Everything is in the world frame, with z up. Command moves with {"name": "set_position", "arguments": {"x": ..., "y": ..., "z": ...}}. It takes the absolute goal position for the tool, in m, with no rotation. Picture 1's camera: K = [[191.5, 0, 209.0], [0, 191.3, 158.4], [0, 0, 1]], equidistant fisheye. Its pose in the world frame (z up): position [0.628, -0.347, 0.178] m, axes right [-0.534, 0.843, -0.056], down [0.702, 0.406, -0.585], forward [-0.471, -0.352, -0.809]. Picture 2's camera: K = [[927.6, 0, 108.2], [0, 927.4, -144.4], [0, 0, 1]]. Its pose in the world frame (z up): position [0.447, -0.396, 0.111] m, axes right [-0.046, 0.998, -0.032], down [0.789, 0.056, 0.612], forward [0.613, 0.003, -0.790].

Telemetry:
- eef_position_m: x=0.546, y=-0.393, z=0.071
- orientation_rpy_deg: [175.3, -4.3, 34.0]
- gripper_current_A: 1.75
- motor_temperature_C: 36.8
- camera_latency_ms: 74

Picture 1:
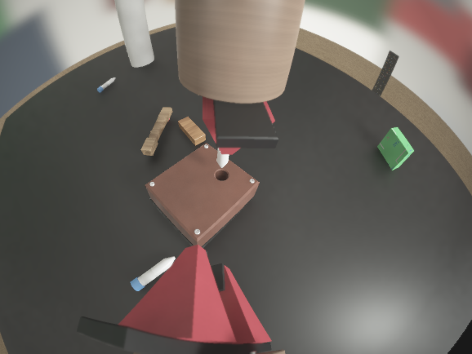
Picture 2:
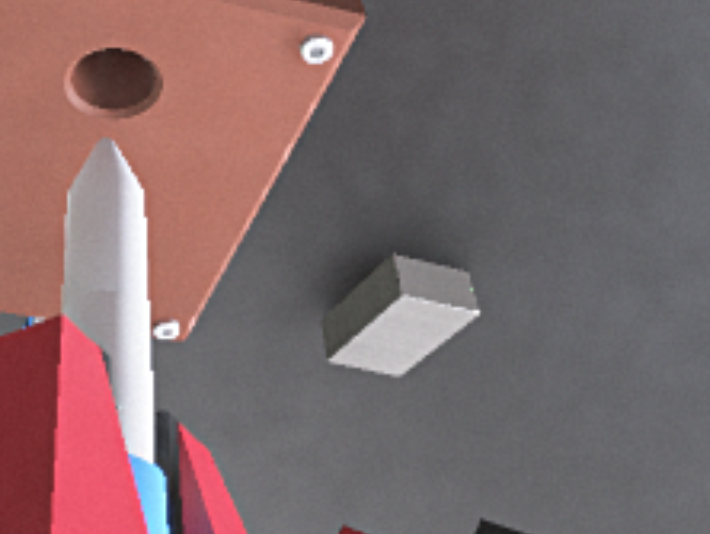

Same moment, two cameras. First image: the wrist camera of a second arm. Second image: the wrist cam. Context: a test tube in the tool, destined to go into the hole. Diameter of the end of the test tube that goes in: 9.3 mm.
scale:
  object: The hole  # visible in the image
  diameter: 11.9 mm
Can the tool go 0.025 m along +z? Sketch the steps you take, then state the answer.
Now at x=0.546, y=-0.393, z=0.071
Move by x=0.000, y=0.000, z=0.025
x: 0.546 + 0.000 = 0.546
y: -0.393 + 0.000 = -0.393
z: 0.071 + 0.025 = 0.096
Answer: {"name": "set_position", "arguments": {"x": 0.546, "y": -0.393, "z": 0.096}}
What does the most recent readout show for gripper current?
1.75 A
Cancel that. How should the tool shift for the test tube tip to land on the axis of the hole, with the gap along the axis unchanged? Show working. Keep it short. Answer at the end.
Now at x=0.546, y=-0.393, z=0.071
Move by x=0.000, y=0.001, z=0.000
x: 0.546 + 0.000 = 0.546
y: -0.393 + 0.001 = -0.392
z: 0.071 + 0.000 = 0.071
Answer: {"name": "set_position", "arguments": {"x": 0.546, "y": -0.392, "z": 0.071}}
